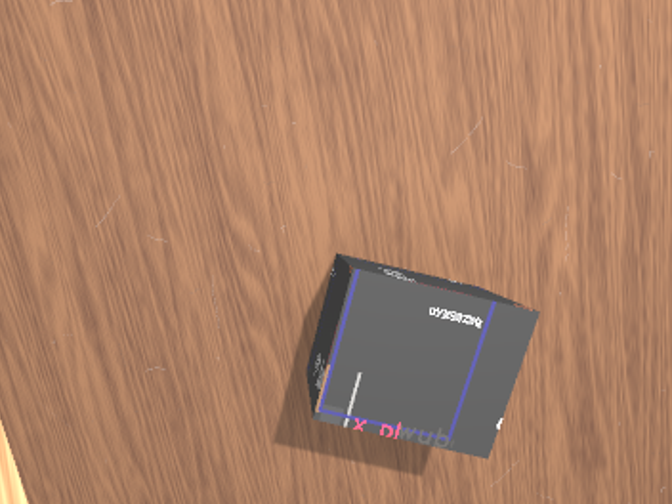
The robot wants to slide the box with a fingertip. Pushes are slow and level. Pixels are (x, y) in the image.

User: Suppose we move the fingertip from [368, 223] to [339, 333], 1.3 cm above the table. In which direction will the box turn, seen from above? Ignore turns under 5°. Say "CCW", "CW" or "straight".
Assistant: CCW
